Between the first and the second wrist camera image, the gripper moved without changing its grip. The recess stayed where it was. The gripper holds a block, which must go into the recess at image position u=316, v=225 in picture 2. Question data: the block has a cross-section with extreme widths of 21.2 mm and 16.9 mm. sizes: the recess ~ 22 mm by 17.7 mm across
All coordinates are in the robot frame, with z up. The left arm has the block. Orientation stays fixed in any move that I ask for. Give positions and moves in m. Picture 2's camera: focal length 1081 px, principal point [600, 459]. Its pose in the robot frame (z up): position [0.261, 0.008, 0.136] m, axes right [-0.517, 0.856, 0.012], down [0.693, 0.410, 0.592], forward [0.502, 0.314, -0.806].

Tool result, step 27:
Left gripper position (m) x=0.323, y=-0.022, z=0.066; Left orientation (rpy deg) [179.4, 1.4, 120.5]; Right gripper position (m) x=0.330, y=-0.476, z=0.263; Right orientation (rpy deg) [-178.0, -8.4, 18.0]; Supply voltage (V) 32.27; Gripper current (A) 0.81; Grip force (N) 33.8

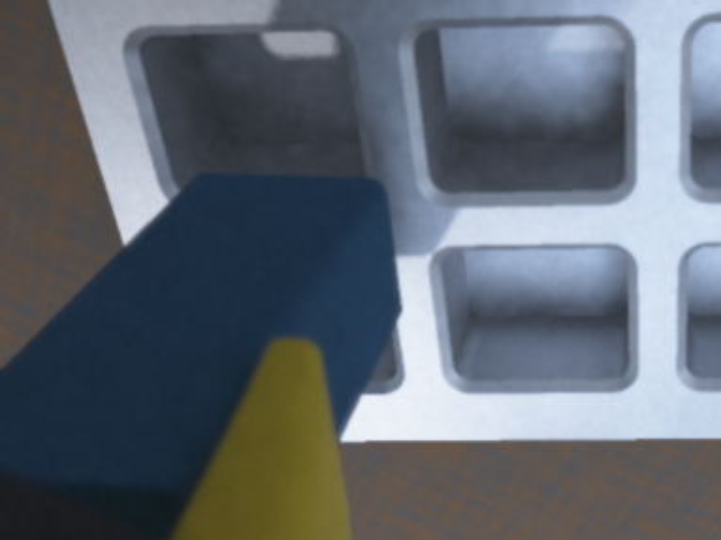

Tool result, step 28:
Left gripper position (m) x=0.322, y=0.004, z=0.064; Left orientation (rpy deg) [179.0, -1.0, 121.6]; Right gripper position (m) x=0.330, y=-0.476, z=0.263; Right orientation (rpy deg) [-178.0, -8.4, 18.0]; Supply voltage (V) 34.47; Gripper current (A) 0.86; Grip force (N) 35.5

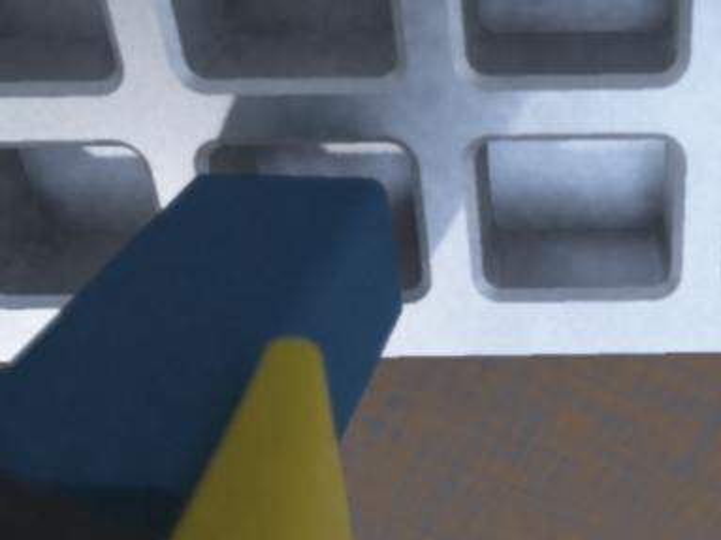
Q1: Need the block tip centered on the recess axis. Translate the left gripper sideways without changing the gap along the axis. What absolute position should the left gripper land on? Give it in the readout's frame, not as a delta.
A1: x=0.321, y=0.005, z=0.064
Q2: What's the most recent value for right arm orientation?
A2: [-178.0, -8.4, 18.0]
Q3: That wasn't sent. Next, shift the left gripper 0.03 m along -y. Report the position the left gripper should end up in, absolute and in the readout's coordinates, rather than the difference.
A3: x=0.322, y=-0.026, z=0.064
